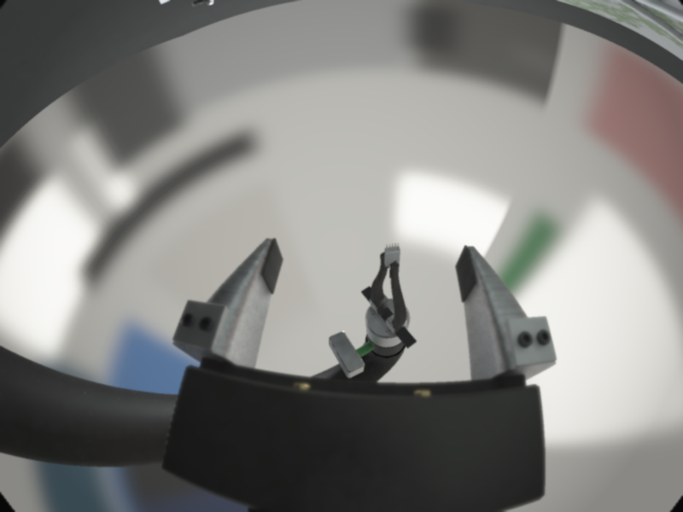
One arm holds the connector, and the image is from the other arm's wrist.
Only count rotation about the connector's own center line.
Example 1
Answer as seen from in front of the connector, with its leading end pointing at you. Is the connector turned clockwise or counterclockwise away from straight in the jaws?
Clockwise
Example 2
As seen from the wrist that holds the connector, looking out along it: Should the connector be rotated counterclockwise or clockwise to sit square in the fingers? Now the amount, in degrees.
Clockwise, 30°
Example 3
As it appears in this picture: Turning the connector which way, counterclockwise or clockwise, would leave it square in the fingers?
Counterclockwise
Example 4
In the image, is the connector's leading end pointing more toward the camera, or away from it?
Toward
